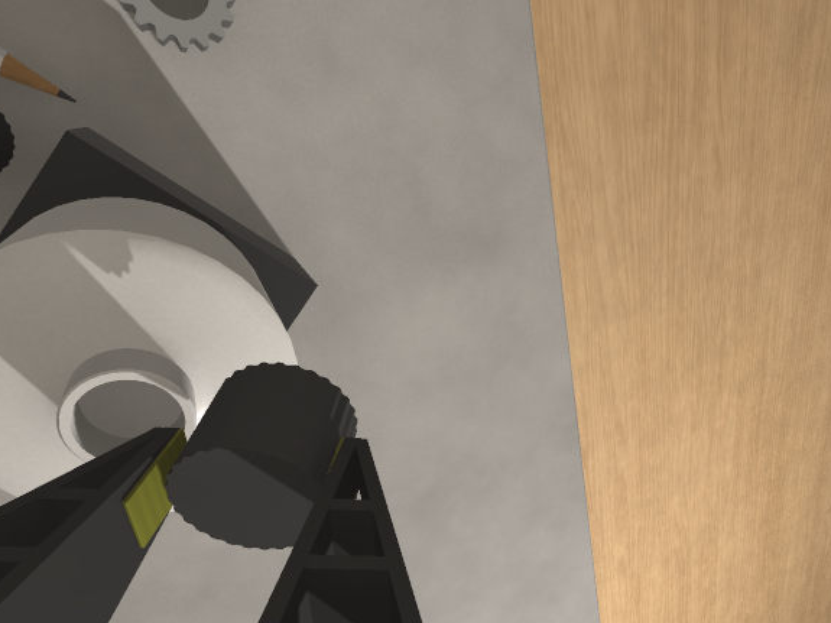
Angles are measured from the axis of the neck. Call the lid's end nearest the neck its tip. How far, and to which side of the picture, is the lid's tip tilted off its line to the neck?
24° to the right
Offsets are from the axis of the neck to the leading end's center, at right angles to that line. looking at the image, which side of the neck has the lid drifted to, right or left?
right
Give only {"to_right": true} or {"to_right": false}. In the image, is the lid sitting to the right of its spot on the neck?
{"to_right": true}
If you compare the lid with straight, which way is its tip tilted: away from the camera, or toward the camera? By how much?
Toward the camera, 18 degrees
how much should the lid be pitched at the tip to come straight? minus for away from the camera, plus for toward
-18°
